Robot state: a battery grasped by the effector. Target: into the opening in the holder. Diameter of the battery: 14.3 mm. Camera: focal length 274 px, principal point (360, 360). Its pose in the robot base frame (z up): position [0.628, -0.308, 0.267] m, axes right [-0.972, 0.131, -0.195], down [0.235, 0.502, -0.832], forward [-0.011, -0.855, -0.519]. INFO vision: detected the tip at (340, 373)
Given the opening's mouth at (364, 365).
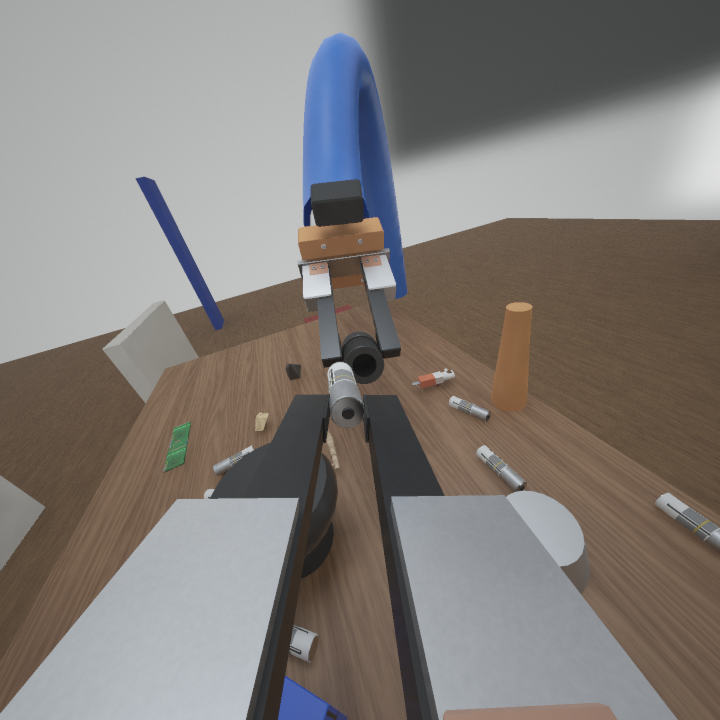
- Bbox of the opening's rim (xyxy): [352, 353, 376, 377]
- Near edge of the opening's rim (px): (362, 353)
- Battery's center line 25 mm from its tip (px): (343, 389)
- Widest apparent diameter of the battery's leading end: 25 px
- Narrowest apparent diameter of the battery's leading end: 23 px
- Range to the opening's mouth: 17.5 cm
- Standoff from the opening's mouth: 17.2 mm
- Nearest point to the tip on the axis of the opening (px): (367, 373)
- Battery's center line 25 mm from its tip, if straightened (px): (340, 389)
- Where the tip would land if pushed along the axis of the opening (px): (340, 365)
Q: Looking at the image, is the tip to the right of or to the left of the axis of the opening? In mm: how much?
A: 15.5 mm left
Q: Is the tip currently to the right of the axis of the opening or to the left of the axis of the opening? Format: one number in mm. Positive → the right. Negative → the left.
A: -15.5
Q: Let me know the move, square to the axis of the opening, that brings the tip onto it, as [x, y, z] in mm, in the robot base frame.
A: [-15.3, 1.0, -3.5]
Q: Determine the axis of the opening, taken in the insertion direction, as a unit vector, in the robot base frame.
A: [0.00, -0.96, -0.27]
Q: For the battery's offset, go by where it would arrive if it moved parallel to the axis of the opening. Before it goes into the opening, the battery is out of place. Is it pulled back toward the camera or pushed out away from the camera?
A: Pulled back
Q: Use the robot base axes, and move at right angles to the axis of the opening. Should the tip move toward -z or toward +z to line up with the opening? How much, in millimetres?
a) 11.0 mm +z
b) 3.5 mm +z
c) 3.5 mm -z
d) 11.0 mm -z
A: c
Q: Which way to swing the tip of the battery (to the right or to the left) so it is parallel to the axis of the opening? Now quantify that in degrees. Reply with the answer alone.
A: 3 degrees right
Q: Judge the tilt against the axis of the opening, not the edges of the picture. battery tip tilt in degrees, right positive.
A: -3
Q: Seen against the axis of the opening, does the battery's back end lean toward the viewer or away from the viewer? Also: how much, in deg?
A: 1 degree away
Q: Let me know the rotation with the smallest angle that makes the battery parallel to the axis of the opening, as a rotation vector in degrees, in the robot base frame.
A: [1, 1, -3]
